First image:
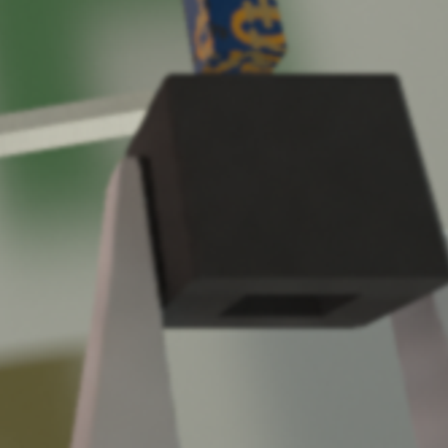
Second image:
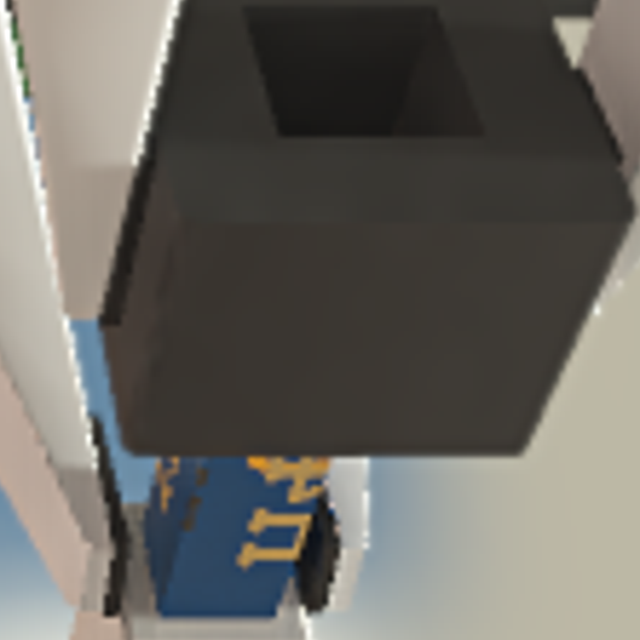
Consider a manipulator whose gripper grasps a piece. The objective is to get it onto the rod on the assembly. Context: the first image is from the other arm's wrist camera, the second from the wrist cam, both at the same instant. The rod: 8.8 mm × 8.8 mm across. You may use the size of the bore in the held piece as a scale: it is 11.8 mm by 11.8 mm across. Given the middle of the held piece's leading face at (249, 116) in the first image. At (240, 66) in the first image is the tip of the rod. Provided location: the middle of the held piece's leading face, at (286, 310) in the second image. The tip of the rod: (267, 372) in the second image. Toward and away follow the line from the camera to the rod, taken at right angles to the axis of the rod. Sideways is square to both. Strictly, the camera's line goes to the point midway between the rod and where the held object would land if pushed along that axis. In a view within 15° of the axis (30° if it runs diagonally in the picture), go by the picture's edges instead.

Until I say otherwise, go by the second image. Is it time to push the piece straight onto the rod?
Yes. It's lined up and straight, so guide it straight on.
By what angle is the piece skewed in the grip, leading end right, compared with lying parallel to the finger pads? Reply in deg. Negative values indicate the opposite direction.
0
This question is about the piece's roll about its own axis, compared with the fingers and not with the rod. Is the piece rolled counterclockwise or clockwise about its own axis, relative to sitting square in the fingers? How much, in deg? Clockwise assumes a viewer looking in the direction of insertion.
0 deg
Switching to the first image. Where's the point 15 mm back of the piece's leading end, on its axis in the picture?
(275, 246)
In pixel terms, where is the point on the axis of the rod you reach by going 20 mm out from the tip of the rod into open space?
(272, 233)
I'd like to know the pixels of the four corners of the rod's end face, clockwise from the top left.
(213, 50), (288, 50), (265, 81), (195, 81)
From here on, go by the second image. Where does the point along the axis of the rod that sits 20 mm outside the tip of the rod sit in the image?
(331, 162)
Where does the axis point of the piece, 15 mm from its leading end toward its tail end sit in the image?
(336, 146)
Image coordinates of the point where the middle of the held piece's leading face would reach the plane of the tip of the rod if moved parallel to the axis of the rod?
(267, 372)
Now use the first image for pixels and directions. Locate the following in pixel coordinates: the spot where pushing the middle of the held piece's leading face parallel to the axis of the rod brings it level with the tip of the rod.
(240, 66)
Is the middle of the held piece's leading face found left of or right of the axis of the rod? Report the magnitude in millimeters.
0.0 mm
